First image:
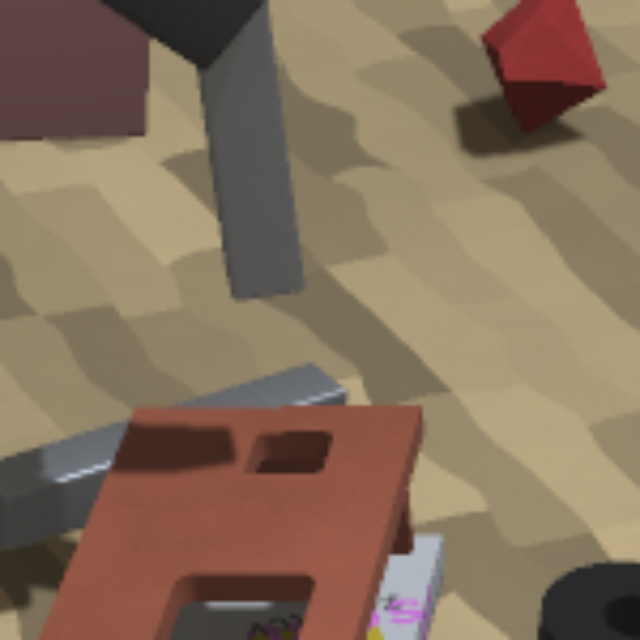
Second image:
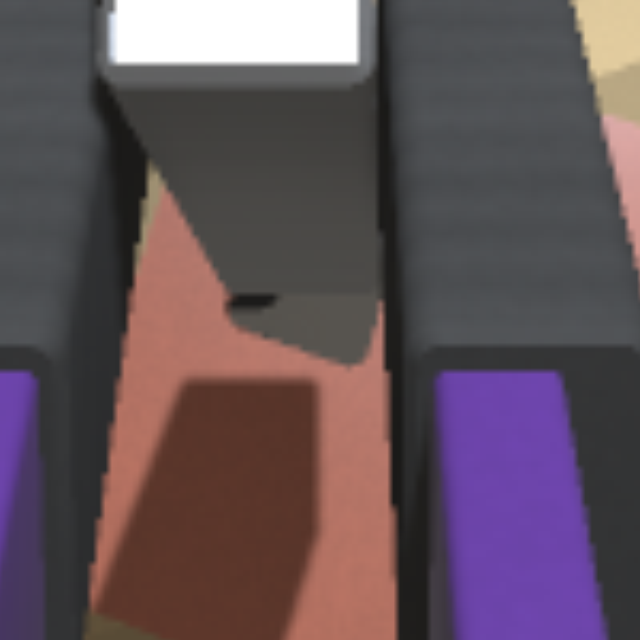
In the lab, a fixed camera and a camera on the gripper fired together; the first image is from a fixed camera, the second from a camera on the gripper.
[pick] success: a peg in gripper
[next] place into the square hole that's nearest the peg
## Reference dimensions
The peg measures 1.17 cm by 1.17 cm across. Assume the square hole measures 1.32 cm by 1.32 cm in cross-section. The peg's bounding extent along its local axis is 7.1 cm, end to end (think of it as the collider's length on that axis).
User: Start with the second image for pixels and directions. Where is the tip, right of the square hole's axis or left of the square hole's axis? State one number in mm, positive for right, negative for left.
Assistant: 0
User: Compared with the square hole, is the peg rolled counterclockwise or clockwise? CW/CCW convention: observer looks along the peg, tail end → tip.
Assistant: counterclockwise
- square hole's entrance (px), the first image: (289, 452)
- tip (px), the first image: (265, 281)
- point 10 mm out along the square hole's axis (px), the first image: (281, 400)
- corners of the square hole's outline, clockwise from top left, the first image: (257, 432), (335, 431), (321, 474), (242, 474)
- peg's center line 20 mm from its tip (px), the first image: (250, 168)
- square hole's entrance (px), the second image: (313, 266)
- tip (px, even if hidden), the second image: (301, 207)
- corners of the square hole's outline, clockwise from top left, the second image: (266, 165), (405, 212), (363, 373), (218, 321)
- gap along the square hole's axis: 32 mm
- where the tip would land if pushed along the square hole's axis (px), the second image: (315, 266)
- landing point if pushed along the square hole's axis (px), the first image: (289, 453)
